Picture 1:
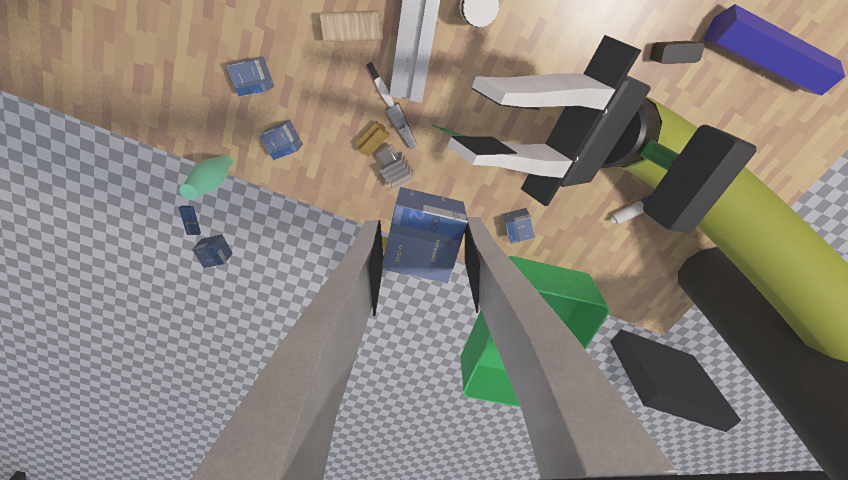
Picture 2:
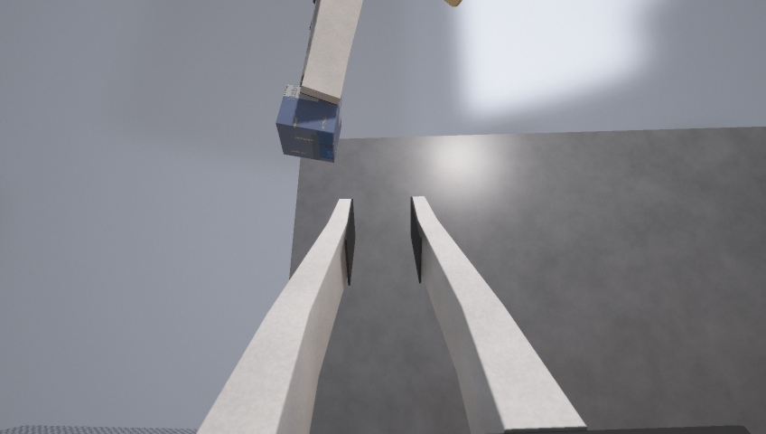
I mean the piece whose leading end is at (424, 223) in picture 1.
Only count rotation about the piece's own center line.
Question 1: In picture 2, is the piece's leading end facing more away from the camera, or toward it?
Toward

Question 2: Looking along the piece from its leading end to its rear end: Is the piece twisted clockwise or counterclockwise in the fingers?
Counterclockwise

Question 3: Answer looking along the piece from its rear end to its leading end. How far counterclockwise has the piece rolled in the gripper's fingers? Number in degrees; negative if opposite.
-15

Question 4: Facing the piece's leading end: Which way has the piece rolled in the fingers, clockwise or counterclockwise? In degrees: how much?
Counterclockwise, 15°

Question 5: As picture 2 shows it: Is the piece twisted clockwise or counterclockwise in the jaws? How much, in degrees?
Counterclockwise, 15°
